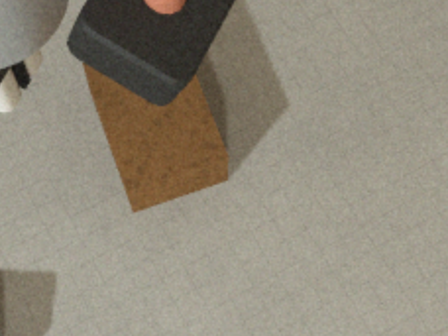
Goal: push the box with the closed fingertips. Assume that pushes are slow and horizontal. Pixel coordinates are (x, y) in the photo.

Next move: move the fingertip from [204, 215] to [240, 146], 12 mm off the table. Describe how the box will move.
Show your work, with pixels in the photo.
In the photo, it goes mostly up.
The center of mass is at [156, 123].
The push's line passes right of the center of mass.
Pushing up, right of the center of mass, turns it counterclockwise.
Answer: It slides, and turns counterclockwise by about 30° (seen from above).
